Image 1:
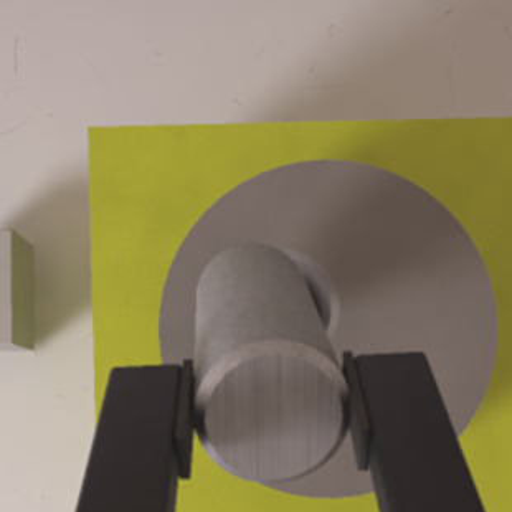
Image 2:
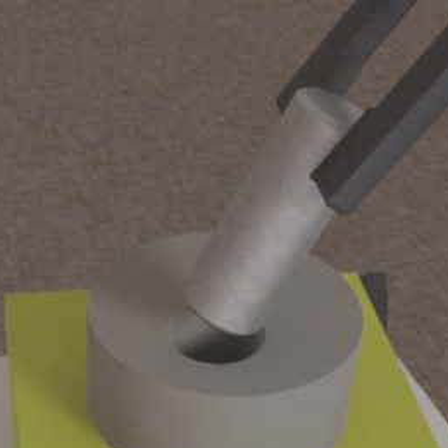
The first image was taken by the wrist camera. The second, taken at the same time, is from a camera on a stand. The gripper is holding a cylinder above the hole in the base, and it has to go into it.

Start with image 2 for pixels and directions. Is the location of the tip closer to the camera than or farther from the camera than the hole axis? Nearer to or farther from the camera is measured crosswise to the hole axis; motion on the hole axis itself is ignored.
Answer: closer

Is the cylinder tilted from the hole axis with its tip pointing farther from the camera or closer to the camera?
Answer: closer

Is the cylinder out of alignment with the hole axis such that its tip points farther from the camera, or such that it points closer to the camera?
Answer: closer

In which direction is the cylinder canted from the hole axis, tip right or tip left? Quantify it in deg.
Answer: left, 24°

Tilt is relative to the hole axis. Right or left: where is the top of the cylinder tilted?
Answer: right
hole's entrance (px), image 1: (278, 308)
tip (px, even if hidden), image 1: (251, 295)
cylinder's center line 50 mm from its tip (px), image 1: (264, 367)
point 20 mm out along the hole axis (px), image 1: (282, 297)
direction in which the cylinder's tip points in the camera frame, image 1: [-0.07, -0.40, 0.91]
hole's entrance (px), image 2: (215, 332)
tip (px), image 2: (217, 310)
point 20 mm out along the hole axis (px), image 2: (219, 282)
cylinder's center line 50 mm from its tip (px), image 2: (298, 179)
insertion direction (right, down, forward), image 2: [0.00, 0.75, 0.66]
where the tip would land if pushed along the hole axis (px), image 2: (214, 347)
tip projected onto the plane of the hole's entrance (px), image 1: (251, 303)
